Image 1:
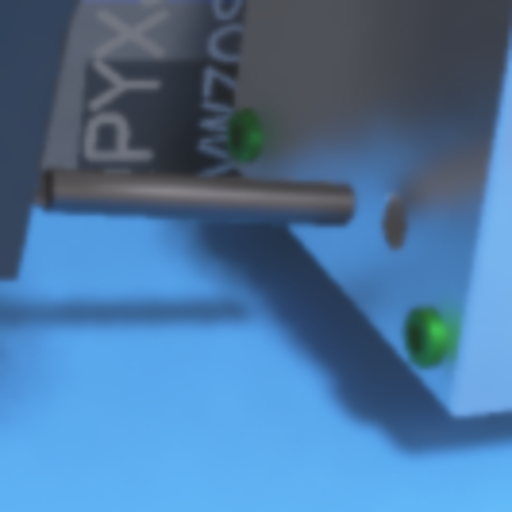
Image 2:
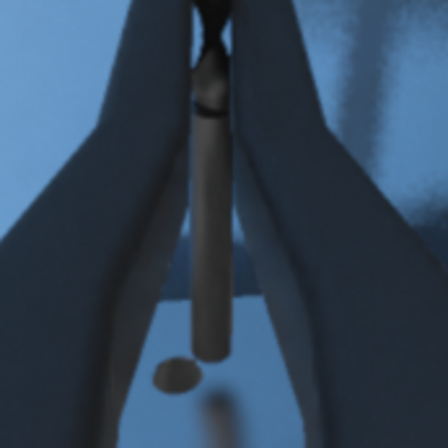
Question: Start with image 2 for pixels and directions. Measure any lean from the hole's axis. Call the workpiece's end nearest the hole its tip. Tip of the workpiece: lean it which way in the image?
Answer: Right
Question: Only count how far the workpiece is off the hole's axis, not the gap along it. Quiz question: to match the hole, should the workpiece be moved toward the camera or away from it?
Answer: Away from it
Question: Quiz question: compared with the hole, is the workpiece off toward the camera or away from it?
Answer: Toward it
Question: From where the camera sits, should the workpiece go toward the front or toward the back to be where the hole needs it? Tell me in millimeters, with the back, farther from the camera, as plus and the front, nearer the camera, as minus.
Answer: +1 mm
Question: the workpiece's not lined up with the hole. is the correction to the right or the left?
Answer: to the left
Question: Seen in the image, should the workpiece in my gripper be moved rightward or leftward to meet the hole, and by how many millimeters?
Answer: Leftward, 4 mm
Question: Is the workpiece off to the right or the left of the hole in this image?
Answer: The right
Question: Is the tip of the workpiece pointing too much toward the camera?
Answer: No
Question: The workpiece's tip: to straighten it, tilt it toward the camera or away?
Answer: Toward, by 7°.
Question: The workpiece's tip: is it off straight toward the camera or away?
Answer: Away, by 7°.
